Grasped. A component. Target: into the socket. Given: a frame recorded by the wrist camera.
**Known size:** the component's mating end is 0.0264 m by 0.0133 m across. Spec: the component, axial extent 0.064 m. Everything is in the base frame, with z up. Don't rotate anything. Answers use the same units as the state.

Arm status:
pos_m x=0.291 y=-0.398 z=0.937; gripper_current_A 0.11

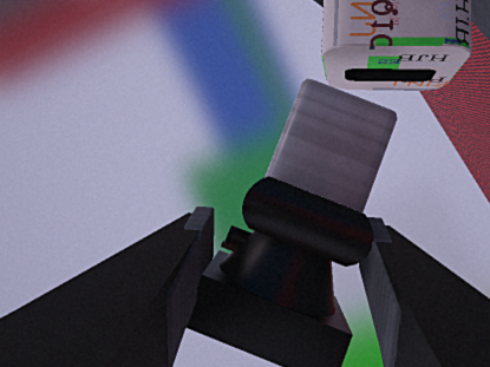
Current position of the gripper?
x=0.291 y=-0.398 z=0.937
